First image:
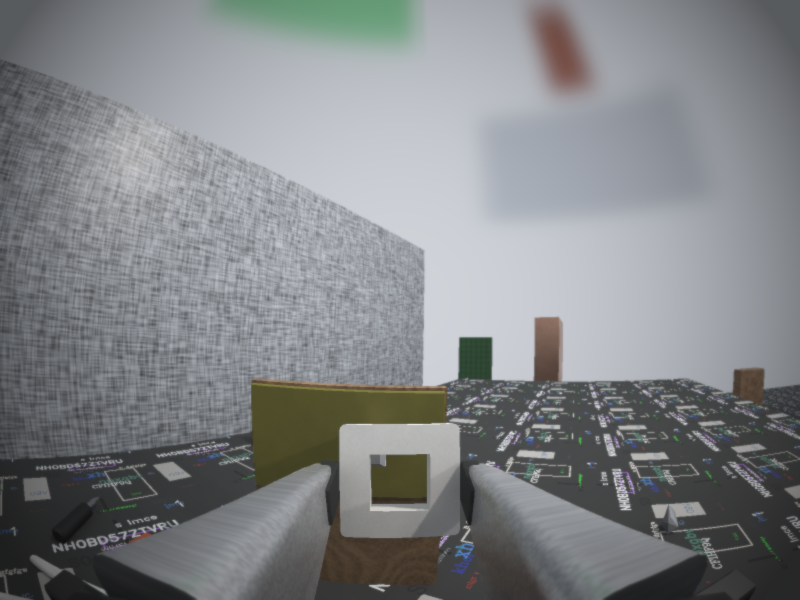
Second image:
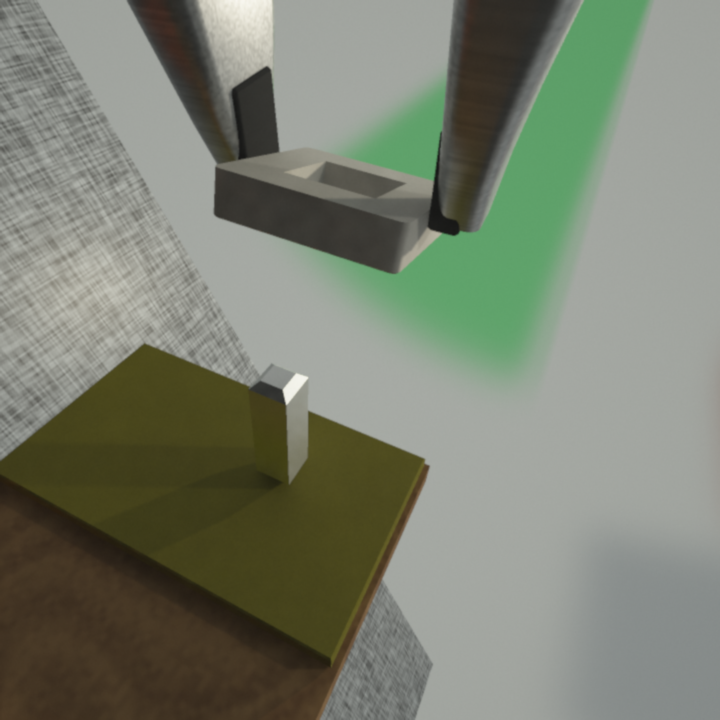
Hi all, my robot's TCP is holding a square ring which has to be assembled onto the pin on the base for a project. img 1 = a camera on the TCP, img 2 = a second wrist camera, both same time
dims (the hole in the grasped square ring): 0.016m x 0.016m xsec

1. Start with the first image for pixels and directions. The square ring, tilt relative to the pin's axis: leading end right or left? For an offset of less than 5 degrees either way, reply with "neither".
neither
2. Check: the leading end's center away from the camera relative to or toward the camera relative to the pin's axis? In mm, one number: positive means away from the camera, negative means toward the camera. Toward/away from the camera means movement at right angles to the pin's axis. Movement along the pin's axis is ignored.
-7.7
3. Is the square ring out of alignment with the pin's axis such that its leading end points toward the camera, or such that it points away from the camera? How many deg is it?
13 degrees away
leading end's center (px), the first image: (399, 478)
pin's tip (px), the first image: (372, 457)
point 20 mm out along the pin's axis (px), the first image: (369, 476)
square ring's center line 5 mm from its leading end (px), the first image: (399, 481)
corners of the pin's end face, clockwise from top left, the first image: (365, 450), (380, 450), (380, 464), (365, 463)
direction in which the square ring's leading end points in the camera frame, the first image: [-0.04, 0.33, 0.94]
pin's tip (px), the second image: (278, 377)
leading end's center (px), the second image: (340, 222)
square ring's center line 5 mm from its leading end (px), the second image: (345, 194)
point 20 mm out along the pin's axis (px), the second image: (275, 304)
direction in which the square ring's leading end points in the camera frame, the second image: [-0.17, 0.83, 0.52]
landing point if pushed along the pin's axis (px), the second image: (332, 372)
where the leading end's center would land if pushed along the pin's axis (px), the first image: (398, 441)
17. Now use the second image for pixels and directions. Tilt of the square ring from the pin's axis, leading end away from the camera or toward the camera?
toward
